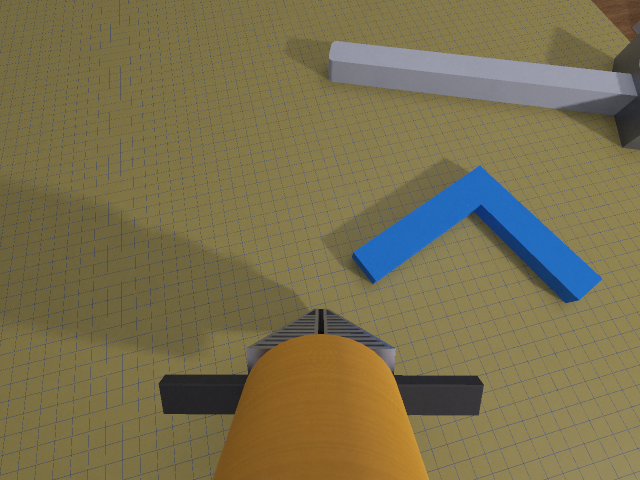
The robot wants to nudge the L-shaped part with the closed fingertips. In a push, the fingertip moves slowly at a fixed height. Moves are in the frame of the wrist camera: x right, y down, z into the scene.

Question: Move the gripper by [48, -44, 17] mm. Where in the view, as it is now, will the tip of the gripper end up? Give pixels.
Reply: [396, 243]

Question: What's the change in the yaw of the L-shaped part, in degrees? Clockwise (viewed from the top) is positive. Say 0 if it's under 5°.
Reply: 10
